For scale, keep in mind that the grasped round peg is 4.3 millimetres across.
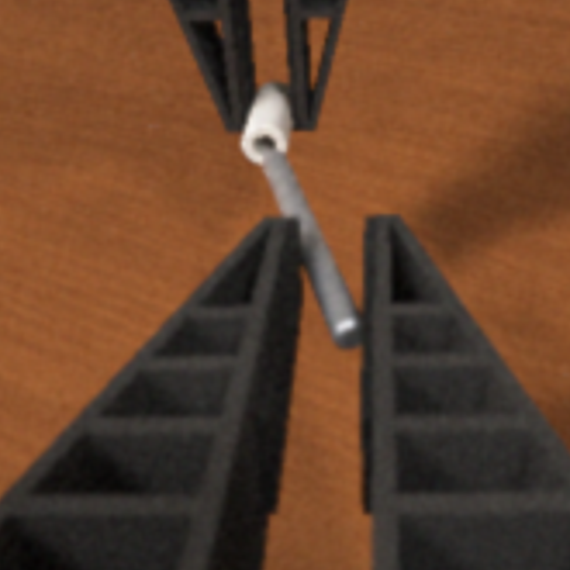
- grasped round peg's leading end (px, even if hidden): (273, 159)
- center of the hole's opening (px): (264, 146)
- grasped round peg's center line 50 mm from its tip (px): (347, 329)
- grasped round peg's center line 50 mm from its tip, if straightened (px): (230, 349)
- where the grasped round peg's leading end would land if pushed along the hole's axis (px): (284, 113)
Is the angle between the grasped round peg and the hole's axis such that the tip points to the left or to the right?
left
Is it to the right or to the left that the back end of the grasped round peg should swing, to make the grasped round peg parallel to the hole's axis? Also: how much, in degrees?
left, 15 deg
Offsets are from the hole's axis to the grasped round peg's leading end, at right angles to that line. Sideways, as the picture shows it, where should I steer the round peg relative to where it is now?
Further left
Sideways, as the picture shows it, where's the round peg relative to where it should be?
Too far right
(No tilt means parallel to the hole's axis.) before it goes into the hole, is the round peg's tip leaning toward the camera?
no
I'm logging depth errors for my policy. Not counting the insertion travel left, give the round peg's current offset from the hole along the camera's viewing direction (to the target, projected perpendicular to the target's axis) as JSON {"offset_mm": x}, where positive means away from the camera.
{"offset_mm": -7}
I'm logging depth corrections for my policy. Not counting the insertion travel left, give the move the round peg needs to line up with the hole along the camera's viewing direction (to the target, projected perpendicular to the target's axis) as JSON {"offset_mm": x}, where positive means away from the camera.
{"offset_mm": 7}
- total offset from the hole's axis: 8 mm
